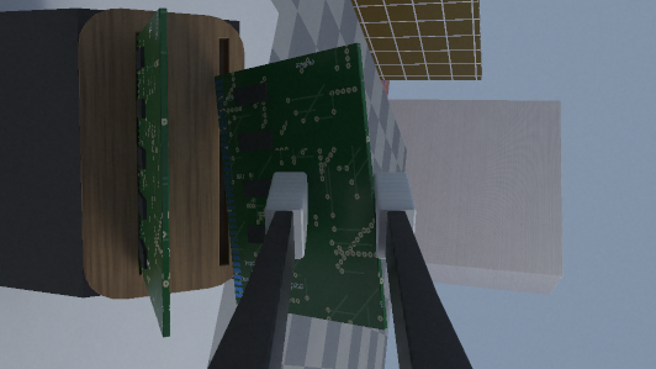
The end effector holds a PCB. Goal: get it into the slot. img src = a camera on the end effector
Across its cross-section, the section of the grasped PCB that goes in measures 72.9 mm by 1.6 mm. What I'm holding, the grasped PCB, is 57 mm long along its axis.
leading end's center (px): (226, 190)
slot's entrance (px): (224, 153)
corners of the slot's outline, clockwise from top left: (219, 38), (228, 39), (228, 263), (220, 264)
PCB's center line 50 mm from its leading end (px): (349, 186)
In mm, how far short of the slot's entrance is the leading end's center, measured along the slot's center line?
Hard to tell when looking along the axis: roughly 0 to 17 mm. A look from the side would settle it.
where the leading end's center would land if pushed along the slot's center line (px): (223, 188)
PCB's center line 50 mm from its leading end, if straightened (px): (276, 221)
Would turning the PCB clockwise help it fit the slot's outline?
Yes.
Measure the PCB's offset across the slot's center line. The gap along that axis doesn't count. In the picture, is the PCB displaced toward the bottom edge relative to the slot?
Yes
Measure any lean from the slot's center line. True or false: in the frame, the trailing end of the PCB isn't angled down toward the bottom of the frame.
True
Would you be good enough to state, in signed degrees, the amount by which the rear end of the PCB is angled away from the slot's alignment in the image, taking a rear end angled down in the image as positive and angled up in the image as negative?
-7°
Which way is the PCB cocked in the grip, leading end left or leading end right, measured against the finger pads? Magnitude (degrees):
left, 51 degrees
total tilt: 27 degrees
